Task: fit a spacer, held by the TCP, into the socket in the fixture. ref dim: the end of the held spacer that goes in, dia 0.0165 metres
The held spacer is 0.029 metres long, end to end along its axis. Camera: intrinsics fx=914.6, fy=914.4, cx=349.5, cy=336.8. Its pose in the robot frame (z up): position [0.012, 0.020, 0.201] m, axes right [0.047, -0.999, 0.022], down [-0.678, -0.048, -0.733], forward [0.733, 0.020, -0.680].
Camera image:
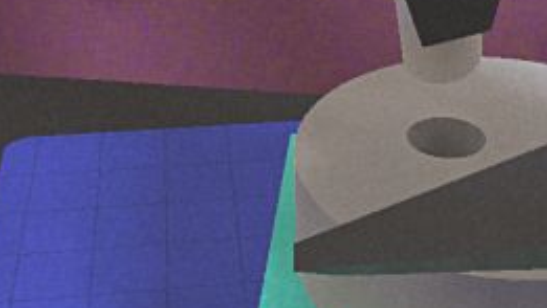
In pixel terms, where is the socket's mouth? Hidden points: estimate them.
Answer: [446, 137]

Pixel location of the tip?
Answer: [442, 54]

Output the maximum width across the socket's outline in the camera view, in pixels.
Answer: 79 px

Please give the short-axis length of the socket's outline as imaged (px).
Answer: 41 px

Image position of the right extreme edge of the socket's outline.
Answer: [486, 140]

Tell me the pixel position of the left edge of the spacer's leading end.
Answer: [403, 55]

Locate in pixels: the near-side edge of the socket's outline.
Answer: [444, 158]

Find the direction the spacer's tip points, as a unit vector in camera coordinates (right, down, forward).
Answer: [0.15, 0.49, 0.86]

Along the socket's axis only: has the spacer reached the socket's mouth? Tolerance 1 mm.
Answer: no

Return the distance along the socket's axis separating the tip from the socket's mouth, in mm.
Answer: 18.4 mm

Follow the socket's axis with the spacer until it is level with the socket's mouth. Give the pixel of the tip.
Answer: [434, 132]

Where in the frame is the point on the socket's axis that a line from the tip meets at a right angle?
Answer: [454, 59]

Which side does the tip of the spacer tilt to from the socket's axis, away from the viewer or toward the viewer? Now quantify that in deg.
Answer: away, 19°

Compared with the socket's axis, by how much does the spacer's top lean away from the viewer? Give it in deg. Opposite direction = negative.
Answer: -19

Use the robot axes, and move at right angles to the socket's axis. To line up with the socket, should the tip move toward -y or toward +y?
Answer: -y

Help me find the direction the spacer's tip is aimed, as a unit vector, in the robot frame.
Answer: [0.31, -0.16, -0.94]

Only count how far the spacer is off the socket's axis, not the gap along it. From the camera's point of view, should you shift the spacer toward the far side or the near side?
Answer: The near side

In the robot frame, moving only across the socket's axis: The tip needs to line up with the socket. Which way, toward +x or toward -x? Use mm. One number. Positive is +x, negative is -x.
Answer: -1.9

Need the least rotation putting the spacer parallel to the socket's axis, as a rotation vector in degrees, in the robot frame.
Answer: [9, 18, 0]

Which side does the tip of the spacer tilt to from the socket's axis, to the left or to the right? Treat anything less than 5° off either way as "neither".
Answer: right

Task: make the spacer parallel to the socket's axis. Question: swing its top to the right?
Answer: yes

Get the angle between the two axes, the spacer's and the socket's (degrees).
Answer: 20°
